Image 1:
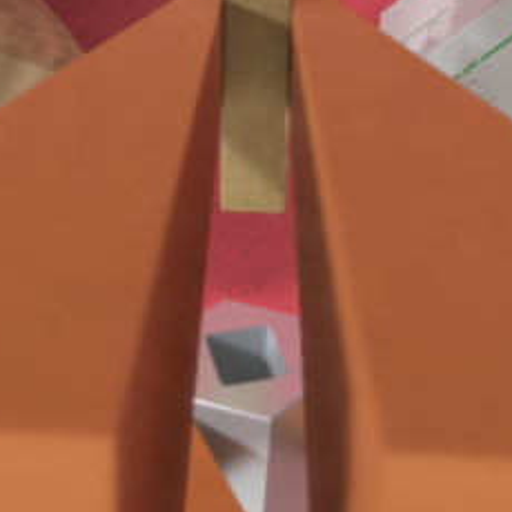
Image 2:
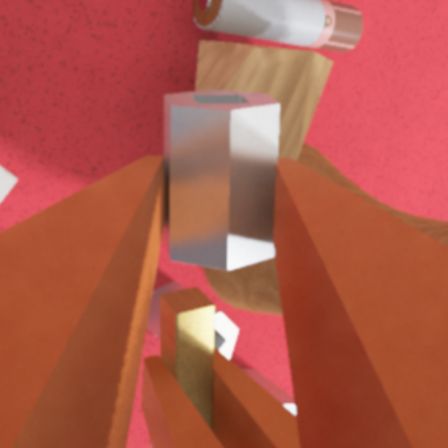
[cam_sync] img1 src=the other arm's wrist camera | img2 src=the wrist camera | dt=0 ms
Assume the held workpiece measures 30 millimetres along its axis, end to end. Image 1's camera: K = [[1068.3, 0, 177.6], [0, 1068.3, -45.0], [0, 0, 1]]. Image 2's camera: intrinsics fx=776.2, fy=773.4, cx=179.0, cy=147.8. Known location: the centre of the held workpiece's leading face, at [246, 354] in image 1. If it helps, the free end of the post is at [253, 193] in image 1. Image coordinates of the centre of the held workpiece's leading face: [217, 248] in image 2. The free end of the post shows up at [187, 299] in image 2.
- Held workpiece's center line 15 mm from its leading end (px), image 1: [240, 431]
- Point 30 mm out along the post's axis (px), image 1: [249, 357]
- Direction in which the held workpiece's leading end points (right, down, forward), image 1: [0.03, -0.91, -0.42]
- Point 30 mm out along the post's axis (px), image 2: [187, 172]
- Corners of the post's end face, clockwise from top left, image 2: [159, 294], [197, 286], [216, 305], [176, 314]
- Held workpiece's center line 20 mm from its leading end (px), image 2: [219, 151]
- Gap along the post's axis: 18.2 mm
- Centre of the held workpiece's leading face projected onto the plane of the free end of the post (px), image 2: [216, 328]
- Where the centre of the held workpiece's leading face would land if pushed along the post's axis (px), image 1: [248, 247]
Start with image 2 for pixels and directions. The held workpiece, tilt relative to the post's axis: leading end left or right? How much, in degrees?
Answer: 0°
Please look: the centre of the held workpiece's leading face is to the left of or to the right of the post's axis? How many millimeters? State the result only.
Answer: Right, 6.2 mm
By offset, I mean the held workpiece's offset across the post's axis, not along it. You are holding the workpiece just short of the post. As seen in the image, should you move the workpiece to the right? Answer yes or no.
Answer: No
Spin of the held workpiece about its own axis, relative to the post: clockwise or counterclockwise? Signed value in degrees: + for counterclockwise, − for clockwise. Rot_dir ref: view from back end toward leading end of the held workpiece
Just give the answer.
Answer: -18
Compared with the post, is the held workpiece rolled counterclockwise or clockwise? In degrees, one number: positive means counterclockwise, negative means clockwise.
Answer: -18
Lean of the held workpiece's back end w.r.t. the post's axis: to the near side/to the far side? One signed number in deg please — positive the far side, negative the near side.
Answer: 5
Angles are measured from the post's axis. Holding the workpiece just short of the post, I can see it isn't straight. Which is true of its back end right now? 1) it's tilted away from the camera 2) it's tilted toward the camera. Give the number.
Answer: 1
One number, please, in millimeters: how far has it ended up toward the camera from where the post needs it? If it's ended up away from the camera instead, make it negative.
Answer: +11.6 mm
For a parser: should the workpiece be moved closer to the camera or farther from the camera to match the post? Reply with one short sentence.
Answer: It should be moved farther from the camera.
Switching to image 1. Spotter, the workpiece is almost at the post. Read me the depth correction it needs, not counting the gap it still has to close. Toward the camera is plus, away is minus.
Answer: -13.2 mm
